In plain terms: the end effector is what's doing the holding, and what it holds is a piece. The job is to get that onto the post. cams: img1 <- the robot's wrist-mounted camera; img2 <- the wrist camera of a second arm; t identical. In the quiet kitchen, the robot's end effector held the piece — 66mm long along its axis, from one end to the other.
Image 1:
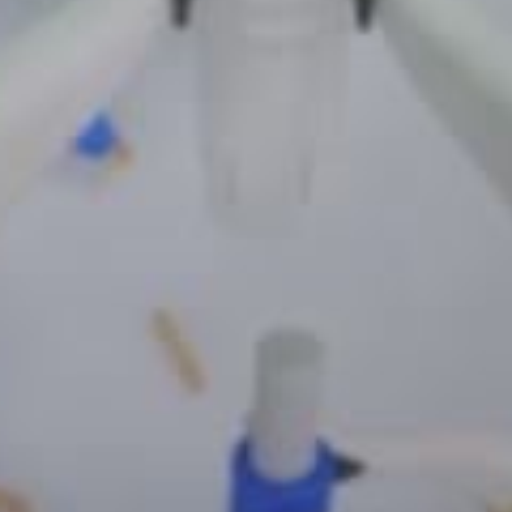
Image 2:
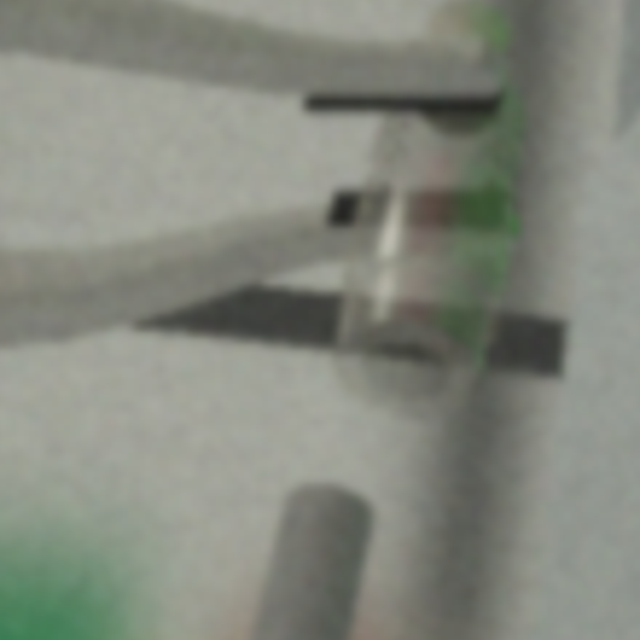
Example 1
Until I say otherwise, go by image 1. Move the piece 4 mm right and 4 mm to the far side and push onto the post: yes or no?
No. That move goes the wrong way. Move the piece 4 mm right and 4 mm to the near side. Then slide it straight on.
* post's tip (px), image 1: (290, 348)
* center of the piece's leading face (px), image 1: (266, 205)
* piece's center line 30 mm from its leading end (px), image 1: (272, 12)
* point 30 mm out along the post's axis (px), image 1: (299, 183)
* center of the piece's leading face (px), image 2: (406, 372)
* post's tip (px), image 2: (329, 510)
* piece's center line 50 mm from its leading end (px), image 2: (455, 101)
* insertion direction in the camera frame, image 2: [-0.21, 0.76, -0.61]
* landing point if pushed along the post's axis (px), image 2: (374, 536)
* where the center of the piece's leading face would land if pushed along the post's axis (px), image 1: (261, 329)
